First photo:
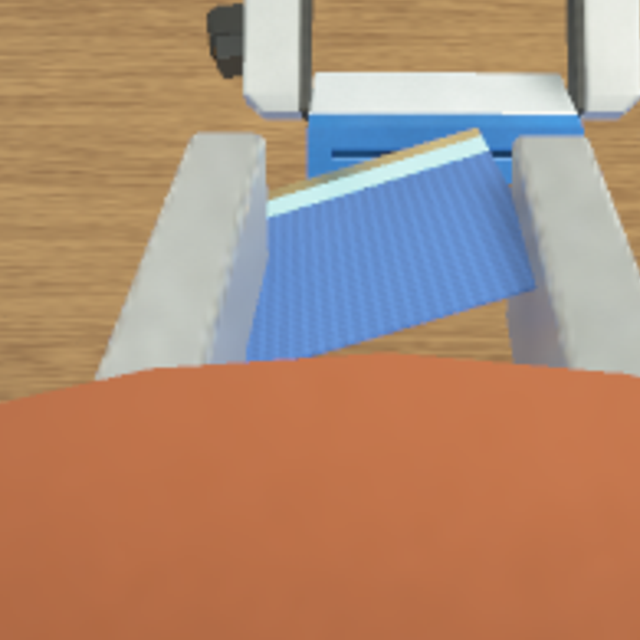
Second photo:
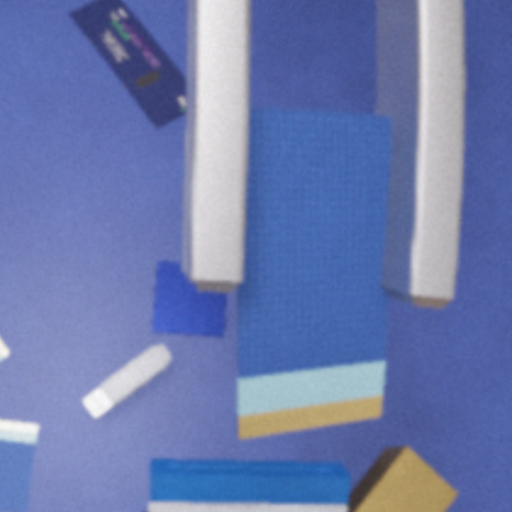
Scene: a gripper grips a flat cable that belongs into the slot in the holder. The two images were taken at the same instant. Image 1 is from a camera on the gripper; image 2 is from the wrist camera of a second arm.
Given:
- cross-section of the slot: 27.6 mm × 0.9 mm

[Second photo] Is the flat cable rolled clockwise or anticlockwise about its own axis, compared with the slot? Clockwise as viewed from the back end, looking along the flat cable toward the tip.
anticlockwise

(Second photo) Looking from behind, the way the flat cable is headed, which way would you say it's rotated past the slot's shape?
Counterclockwise.

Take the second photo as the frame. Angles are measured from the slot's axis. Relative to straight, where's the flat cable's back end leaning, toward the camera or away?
It's leaning toward the camera.

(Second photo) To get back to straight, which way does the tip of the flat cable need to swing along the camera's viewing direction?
Toward the camera

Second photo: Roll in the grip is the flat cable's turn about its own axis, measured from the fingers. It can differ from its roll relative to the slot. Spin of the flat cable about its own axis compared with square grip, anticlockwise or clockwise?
anticlockwise

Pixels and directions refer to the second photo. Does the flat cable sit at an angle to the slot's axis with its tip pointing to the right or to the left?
right

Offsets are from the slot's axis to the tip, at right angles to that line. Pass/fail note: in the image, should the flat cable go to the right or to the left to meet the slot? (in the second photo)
To the left

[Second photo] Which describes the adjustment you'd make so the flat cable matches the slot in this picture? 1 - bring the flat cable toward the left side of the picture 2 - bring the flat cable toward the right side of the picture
1
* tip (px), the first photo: (366, 163)
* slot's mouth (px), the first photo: (445, 154)
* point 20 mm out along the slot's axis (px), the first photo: (454, 216)
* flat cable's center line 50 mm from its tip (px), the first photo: (401, 325)
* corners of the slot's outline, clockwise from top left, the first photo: (335, 151), (554, 151), (554, 158), (335, 158)
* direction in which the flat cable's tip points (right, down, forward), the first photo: [-0.05, -0.25, 0.97]
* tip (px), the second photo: (313, 427)
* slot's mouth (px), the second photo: (250, 468)
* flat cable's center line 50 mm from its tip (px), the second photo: (316, 113)
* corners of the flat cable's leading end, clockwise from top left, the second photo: (241, 438), (376, 416), (377, 417), (242, 439)
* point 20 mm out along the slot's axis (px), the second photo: (258, 351)
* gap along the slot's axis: 8.1 mm
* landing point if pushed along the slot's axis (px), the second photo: (308, 473)
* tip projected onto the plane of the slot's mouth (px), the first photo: (366, 140)

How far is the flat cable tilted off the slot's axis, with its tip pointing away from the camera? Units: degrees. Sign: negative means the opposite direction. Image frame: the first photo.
4

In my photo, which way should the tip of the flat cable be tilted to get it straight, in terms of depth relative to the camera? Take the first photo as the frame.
Toward the camera
